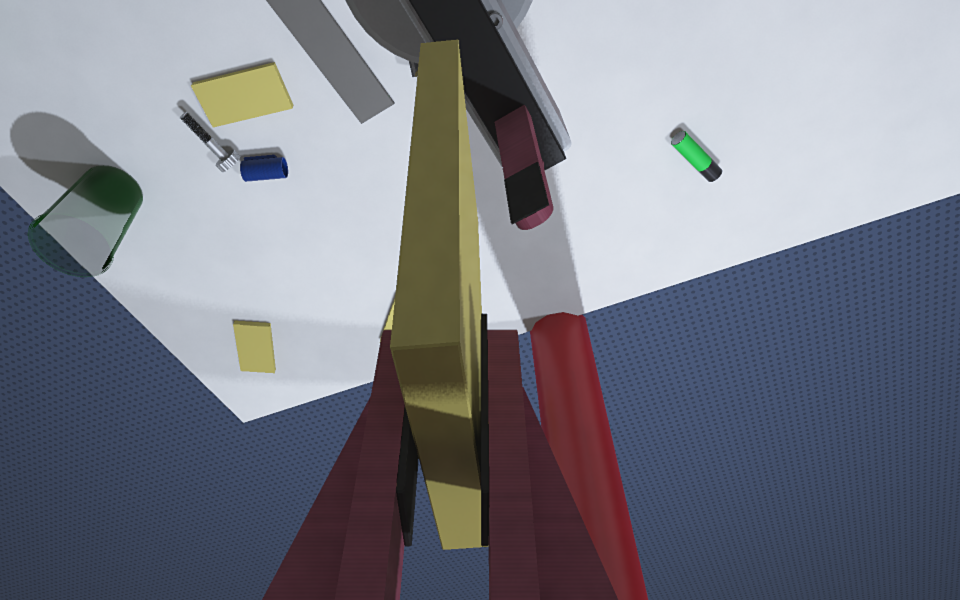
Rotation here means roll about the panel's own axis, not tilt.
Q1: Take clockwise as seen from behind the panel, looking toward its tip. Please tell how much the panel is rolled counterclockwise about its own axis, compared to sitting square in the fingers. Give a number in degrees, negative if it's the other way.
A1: 5.1
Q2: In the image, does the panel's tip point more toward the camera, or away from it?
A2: away
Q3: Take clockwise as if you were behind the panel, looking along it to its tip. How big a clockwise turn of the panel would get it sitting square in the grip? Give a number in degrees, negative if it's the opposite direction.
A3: 5.1
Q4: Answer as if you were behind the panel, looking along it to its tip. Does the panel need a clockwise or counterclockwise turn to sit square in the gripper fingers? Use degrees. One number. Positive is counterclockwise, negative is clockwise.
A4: -5.1
